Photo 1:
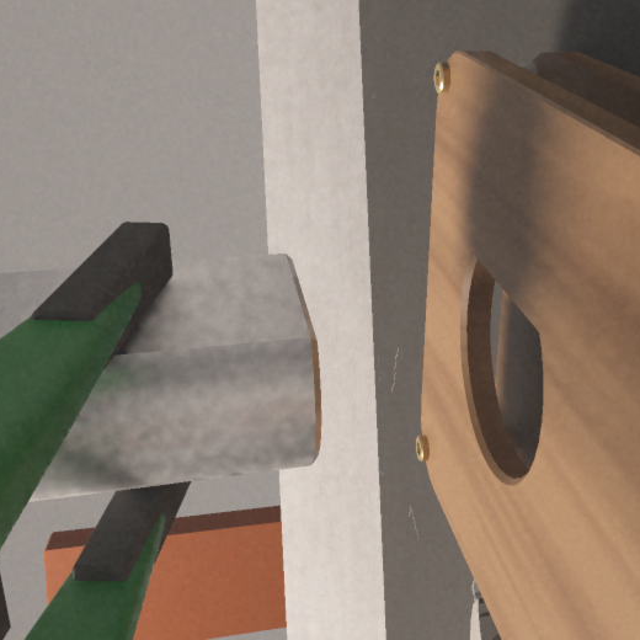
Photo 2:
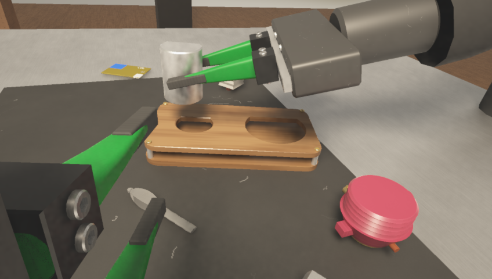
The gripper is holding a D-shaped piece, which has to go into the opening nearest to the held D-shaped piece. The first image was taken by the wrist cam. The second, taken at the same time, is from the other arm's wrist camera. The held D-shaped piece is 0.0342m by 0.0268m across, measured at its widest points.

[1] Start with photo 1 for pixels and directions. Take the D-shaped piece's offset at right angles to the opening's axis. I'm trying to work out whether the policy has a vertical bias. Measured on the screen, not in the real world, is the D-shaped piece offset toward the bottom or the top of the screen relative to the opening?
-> Top

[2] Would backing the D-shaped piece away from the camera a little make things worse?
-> Yes
